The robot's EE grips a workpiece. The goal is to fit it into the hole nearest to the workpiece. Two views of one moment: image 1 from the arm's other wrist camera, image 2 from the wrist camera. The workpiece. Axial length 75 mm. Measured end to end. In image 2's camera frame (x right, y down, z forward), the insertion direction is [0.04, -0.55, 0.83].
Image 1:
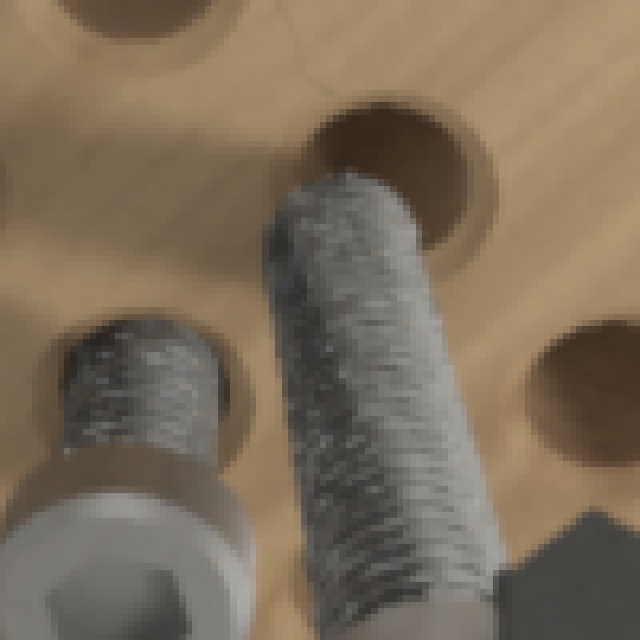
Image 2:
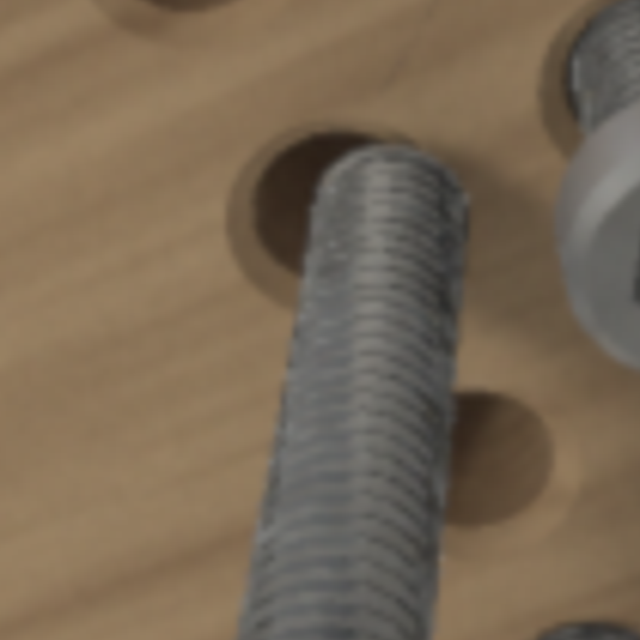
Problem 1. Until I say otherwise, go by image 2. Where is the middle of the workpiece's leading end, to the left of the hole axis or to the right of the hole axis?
Right
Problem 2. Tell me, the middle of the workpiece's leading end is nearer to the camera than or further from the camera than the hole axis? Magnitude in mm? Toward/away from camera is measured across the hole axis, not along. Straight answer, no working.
1.5 mm nearer
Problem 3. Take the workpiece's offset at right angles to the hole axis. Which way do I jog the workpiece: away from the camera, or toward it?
away
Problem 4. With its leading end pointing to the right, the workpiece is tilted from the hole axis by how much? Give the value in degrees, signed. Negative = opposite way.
6
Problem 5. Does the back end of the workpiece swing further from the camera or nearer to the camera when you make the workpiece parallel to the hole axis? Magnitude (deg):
2° nearer
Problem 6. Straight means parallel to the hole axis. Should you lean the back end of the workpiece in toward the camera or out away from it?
toward
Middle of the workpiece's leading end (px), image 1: (338, 244)
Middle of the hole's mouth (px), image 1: (381, 197)
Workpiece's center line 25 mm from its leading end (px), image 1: (370, 394)
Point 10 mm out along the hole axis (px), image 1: (382, 260)
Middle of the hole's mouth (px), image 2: (339, 220)
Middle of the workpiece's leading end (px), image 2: (393, 209)
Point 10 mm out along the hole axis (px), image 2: (342, 283)
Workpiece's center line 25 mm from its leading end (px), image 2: (368, 389)
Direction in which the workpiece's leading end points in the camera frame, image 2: [0.14, -0.58, 0.80]
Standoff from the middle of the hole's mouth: 1.7 mm
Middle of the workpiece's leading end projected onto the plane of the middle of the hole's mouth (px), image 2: (392, 198)
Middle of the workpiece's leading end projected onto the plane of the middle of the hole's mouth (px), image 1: (338, 233)
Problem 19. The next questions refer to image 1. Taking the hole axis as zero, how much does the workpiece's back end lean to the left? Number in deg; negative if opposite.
-5
